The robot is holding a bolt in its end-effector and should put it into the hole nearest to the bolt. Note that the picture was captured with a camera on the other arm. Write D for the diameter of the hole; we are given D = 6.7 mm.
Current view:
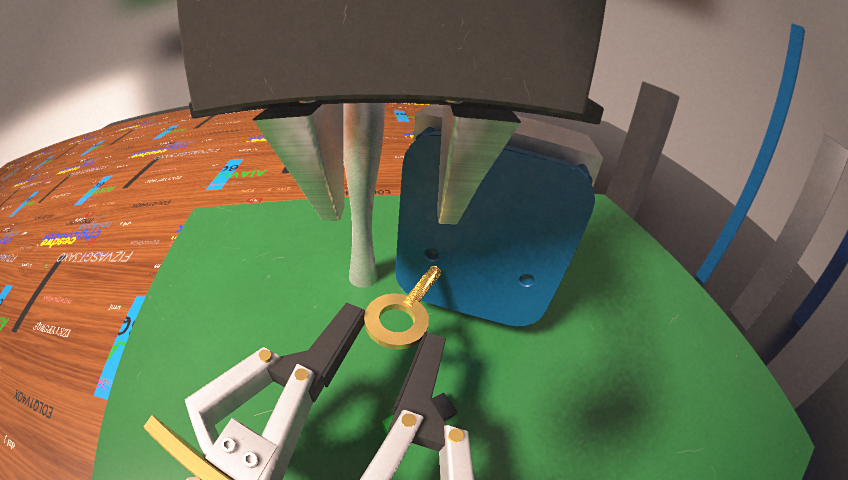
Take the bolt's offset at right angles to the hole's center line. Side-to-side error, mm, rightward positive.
4.9 mm

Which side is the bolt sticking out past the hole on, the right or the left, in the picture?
right

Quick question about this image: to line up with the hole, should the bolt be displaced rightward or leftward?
It should be displaced leftward.

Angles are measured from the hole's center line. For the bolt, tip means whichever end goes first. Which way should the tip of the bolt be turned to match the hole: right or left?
Left

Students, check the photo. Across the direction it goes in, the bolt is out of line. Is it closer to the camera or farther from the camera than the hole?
Farther

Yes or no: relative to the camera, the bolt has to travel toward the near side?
Yes
